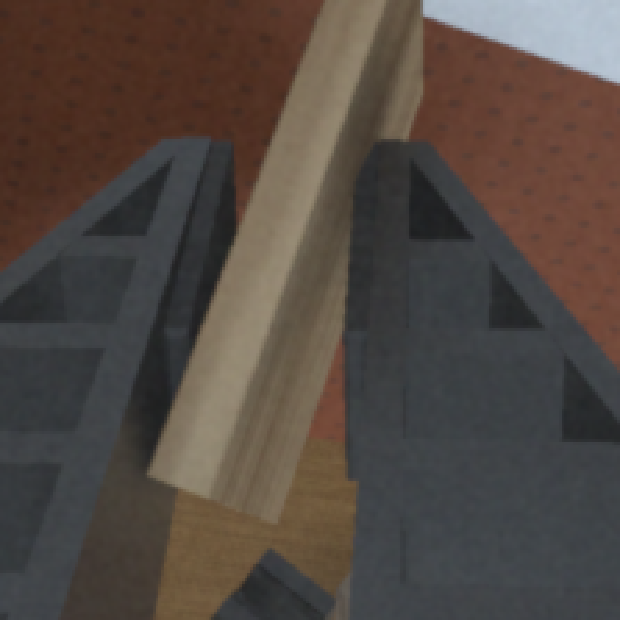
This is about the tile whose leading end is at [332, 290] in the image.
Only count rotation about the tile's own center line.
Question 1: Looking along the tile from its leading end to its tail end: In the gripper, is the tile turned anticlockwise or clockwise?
anticlockwise
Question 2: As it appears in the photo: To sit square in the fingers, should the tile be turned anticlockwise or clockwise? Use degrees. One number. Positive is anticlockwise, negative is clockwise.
18
